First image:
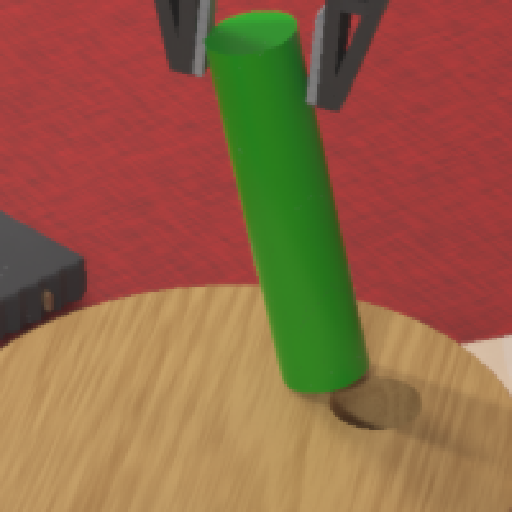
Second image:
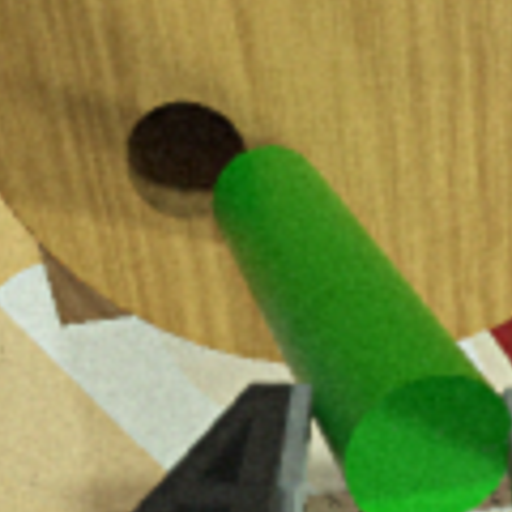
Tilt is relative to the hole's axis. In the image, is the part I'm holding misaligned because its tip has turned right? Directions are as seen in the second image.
No
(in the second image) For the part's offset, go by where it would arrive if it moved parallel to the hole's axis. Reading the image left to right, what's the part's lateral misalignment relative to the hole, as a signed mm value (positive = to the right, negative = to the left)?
+11.9 mm
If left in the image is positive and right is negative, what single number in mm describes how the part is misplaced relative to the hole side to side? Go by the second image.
-11.9 mm
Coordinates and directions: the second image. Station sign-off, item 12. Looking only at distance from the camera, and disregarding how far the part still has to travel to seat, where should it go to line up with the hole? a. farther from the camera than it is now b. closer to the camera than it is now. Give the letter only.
b
